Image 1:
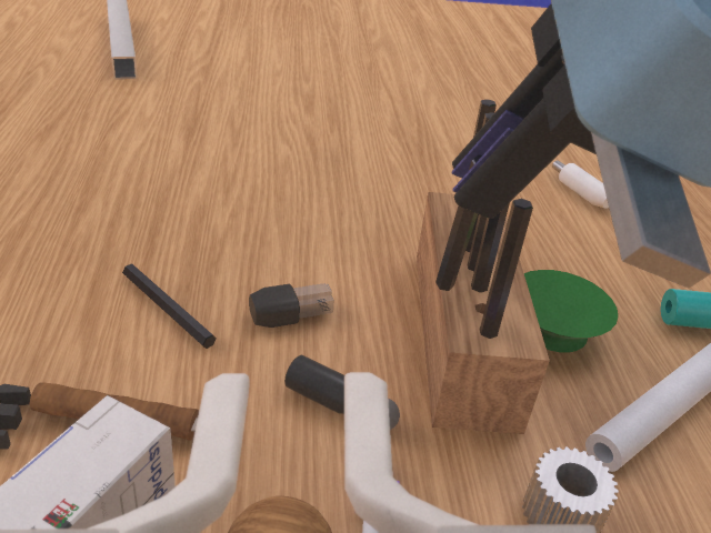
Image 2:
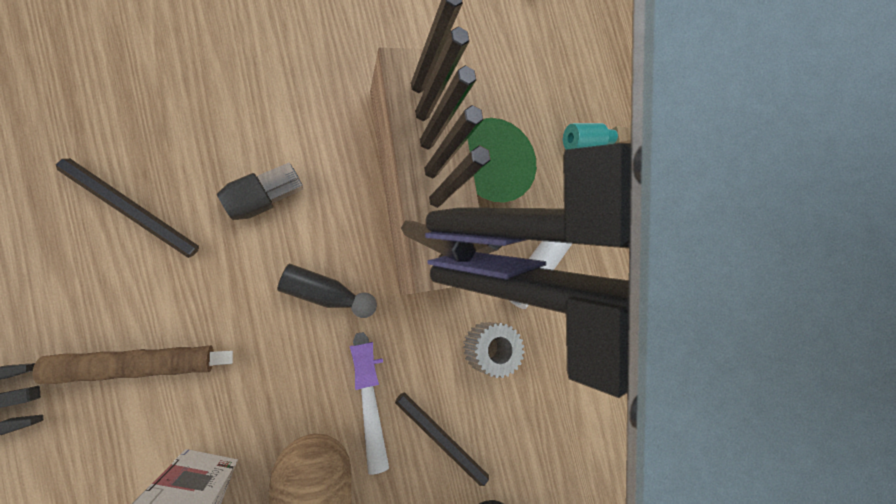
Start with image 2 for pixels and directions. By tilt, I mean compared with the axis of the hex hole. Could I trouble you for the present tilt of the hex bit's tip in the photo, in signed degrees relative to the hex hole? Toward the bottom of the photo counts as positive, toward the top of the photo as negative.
-16°
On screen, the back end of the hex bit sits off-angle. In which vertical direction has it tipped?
Down
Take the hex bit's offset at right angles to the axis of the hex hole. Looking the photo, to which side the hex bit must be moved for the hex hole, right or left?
Right
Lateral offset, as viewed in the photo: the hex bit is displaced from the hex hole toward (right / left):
Left
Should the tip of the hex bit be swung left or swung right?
It should be swung right.
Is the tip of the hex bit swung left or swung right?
It's swung left.
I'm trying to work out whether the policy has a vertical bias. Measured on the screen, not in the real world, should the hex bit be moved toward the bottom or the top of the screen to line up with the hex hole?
Top
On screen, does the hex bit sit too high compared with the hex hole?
No
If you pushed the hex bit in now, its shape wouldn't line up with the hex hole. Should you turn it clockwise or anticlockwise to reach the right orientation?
Turn it clockwise.
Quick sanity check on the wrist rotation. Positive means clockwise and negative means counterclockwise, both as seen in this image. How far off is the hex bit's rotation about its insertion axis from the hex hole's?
-23°
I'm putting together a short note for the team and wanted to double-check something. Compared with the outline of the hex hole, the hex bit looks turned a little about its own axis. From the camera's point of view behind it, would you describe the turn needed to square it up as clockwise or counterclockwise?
Clockwise
